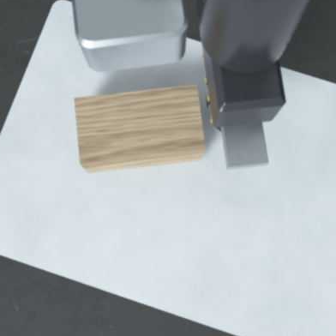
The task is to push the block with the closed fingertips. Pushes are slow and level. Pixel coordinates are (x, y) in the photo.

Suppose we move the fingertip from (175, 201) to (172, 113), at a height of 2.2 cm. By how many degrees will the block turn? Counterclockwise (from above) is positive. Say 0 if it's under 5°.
41
